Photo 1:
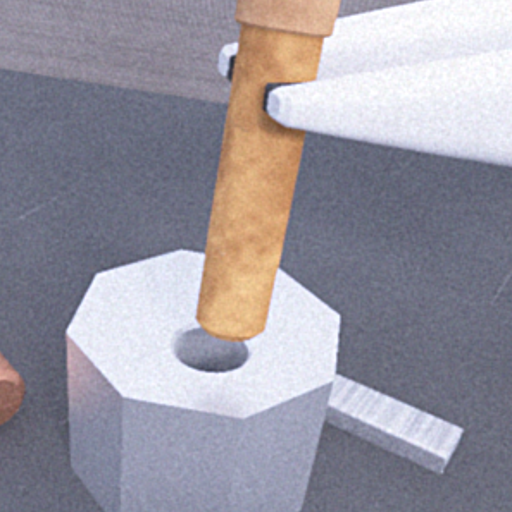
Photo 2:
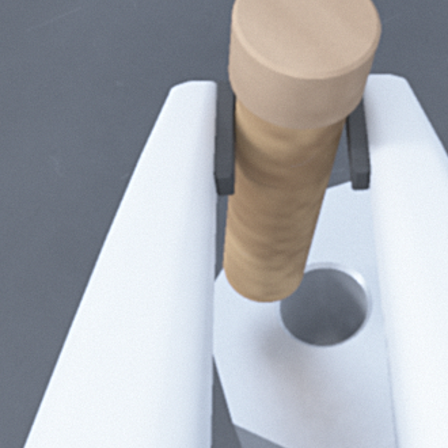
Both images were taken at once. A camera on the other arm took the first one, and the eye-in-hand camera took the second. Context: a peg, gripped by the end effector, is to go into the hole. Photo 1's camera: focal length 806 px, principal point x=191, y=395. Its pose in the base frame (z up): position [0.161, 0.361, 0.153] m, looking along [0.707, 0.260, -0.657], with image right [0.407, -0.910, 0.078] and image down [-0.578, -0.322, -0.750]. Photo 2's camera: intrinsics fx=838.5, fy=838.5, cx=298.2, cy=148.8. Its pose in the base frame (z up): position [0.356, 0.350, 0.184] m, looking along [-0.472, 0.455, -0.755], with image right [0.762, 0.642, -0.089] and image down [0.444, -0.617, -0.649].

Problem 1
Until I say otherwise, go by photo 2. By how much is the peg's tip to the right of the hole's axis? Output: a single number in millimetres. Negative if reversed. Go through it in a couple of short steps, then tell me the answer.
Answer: Leading end at x=263, y=269, hole at x=323, y=303
Gap along the axis ≈ 11.9 mm
Pushed straight in, it lands at x=270, y=303
Its miss has a component of 51.7 px to the left
Scale that way ≈ 5.22 px/mm
Offset = 51.7 / 5.22 = 9.9 mm
=> -9.9

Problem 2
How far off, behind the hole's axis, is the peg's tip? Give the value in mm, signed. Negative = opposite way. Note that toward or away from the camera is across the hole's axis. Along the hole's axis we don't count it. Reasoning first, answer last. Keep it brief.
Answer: Photo 2: leading end at x=263, y=269, hole at x=323, y=303
Photo 1: leading end at x=228, y=330, hole at x=211, y=346
Let g be the gap along the axis, d the offset away from photo 2's camera, and s the offset to the right in photo 2
s ≈ -9.9 mm
In photo 2 it looks 7.3 mm out along the axis: 0.51 g + 0.86 d + 0.05 s = 7.3
In photo 1 it looks 3.6 mm out along the axis: 0.79 g - 0.31 d + 0.53 s = 3.6
Solving: g = 12.0 mm, d = 2.0 mm
=> 2.0

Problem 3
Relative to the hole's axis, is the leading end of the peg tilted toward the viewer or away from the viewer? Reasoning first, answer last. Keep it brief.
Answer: If it were straight, the peg would be seen about 33° from end-on
It's seen about 25° from end-on
Its upper end leans 33 - 25 = 8° toward the viewer, so its leading end points away from the viewer
=> Away
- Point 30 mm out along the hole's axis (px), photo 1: x=225, y=227
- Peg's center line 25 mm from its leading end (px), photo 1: x=250, y=211
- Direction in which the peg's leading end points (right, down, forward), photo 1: [-0.14, 0.87, 0.47]
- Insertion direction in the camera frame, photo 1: [-0.08, 0.75, 0.66]
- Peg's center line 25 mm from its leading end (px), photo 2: x=275, y=201
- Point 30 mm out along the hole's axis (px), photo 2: x=311, y=209
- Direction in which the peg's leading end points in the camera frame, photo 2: [-0.11, 0.55, 0.83]
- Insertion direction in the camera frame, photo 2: [0.09, 0.65, 0.76]
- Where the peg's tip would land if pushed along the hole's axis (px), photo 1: x=222, y=375
